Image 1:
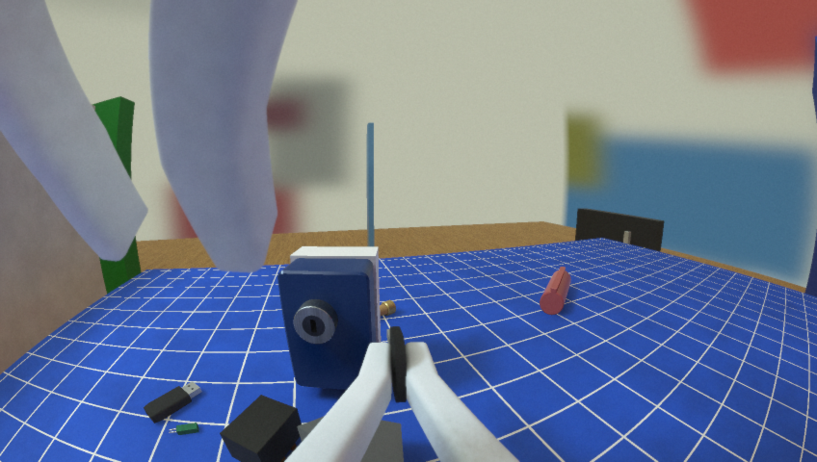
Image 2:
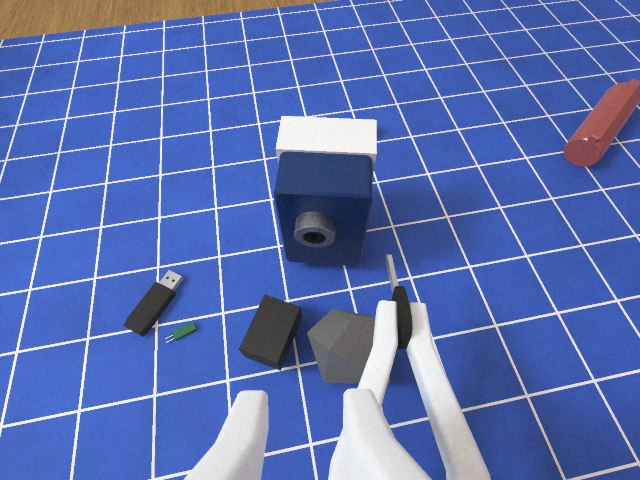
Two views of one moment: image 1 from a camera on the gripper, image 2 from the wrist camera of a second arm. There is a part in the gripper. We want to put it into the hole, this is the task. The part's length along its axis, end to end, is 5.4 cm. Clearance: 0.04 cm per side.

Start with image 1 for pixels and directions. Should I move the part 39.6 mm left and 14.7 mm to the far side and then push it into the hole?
Not yet. Tilt the part's tail end 15° to the far side, pivoting on its tip. Then make that move, and slide it straight in.

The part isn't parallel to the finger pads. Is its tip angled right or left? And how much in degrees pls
6° left
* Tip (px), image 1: [389, 334]
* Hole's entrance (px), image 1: [313, 326]
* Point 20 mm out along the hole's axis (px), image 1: [303, 344]
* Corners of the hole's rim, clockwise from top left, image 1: [309, 319], [315, 319], [317, 332], [311, 332]
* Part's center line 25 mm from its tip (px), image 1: [393, 350]
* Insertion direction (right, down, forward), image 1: [-0.04, -0.17, 0.98]
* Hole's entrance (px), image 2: [314, 237]
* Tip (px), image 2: [387, 255]
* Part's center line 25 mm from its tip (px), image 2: [395, 291]
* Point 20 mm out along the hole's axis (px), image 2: [311, 268]
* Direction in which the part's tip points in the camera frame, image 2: [-0.03, -0.72, 0.69]
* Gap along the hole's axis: 9.6 mm
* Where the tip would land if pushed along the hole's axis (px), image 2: [387, 240]
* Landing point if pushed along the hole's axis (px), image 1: [389, 325]
